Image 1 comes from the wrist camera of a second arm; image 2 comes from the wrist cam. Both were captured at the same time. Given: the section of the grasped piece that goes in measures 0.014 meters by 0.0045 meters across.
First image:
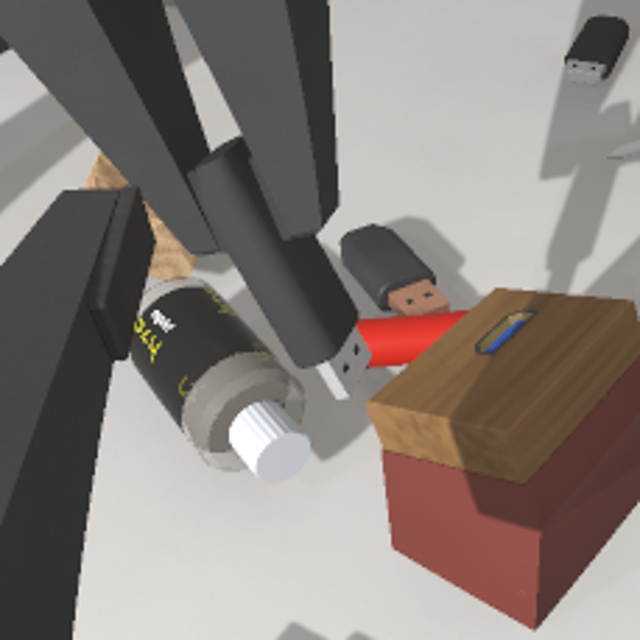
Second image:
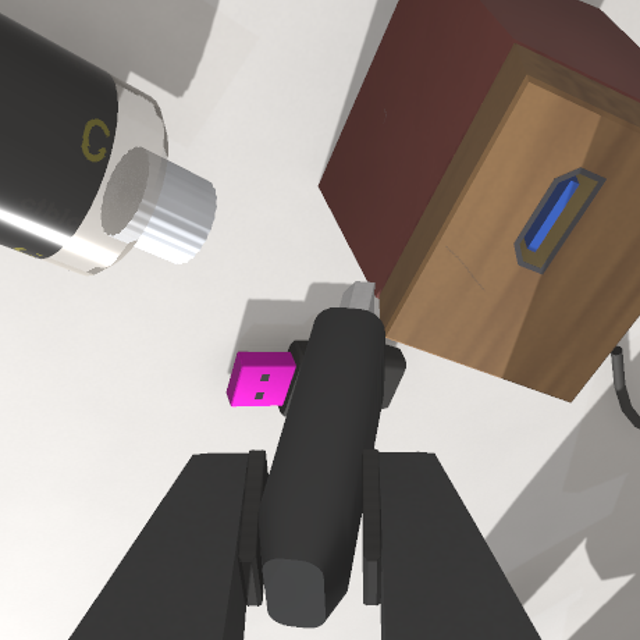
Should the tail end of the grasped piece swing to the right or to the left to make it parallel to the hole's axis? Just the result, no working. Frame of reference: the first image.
Right

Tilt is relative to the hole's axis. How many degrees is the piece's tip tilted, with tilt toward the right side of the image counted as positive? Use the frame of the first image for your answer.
8°

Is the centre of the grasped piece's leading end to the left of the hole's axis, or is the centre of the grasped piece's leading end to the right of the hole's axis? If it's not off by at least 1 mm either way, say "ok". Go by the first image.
Left

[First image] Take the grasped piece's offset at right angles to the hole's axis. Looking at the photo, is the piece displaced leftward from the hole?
Yes

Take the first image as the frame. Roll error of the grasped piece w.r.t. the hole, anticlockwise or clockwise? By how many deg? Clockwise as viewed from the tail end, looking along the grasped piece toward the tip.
24° anticlockwise

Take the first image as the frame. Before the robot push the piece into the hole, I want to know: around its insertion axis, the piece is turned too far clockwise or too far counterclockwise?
Too far counterclockwise

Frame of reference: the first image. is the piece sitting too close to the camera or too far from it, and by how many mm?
too close to the camera, 1 mm

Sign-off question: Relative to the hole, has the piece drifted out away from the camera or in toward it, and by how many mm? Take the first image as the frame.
In toward the camera, 1 mm

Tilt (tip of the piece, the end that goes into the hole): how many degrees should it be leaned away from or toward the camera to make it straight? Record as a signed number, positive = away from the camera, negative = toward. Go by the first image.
4°

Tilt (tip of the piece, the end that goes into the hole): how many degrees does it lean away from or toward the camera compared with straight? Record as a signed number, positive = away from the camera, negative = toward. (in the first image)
-4°
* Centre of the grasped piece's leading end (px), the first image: (352, 379)
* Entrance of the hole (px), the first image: (503, 331)
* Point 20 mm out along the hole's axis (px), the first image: (474, 241)
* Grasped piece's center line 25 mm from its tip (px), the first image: (288, 270)
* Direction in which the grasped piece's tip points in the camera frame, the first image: [0.43, 0.85, 0.31]
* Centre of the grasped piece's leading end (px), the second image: (359, 321)
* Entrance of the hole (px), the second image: (553, 220)
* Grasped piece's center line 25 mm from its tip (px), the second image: (332, 436)
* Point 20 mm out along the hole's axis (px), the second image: (581, 303)
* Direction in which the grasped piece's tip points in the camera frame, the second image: [0.14, -0.70, 0.70]
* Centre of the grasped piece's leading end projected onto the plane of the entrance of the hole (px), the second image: (358, 312)
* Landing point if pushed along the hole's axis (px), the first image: (356, 389)

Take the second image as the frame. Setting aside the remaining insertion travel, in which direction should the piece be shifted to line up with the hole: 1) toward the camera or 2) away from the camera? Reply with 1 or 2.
1

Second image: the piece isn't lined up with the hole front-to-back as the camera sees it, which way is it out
back, away from the camera
